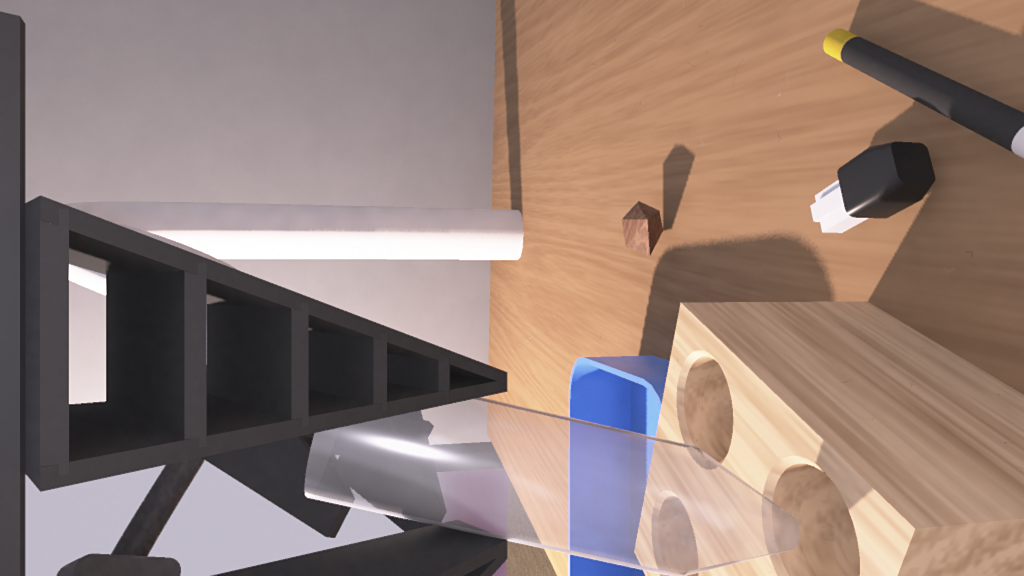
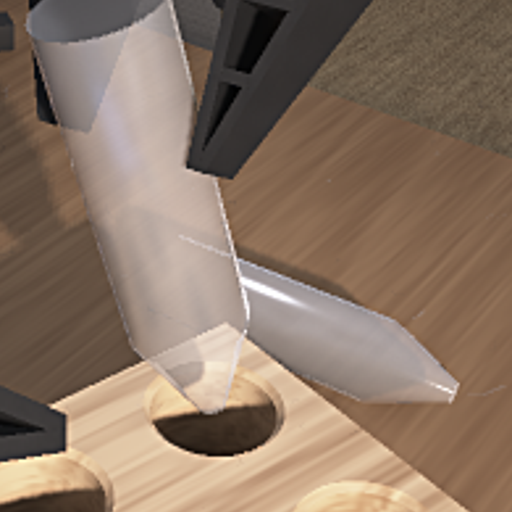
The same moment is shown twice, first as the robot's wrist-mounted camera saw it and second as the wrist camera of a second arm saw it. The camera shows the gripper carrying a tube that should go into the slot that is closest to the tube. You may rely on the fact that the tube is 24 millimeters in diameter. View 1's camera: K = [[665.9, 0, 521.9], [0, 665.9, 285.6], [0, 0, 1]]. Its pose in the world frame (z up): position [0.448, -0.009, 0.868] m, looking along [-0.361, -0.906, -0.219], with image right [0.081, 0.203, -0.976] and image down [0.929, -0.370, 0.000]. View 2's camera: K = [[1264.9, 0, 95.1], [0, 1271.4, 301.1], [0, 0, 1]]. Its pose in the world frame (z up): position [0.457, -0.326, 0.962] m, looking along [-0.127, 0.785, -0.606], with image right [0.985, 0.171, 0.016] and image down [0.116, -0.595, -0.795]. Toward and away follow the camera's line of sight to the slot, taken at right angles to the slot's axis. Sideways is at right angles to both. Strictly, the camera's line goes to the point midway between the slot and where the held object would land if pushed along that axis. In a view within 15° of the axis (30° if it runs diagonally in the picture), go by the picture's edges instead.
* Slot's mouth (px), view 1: [805, 535]
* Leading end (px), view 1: [791, 533]
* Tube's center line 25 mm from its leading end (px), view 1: [666, 505]
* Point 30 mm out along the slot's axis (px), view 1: [658, 548]
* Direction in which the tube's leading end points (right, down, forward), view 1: [0.97, 0.23, 0.06]
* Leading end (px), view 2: [211, 403]
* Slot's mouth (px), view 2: [214, 406]
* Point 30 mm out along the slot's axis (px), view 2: [225, 289]
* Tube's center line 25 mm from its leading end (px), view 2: [184, 309]
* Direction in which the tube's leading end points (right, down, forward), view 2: [0.26, 0.76, 0.59]
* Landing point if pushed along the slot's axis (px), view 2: [211, 410]
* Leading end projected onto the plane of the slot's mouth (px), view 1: [800, 532]
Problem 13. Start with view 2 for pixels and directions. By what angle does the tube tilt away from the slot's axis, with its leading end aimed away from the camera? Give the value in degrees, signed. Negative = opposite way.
3
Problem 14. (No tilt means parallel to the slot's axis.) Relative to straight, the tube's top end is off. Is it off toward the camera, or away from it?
toward
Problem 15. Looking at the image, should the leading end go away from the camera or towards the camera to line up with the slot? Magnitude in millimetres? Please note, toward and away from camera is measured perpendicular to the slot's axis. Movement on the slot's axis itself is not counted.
1.3 mm away
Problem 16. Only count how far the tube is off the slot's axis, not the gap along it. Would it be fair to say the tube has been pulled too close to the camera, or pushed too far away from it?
pulled
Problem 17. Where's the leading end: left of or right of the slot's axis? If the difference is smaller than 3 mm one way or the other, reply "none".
none
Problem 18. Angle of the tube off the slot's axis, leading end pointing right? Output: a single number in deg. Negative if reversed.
16
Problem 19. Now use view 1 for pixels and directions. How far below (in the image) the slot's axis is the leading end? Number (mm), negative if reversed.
-0.5
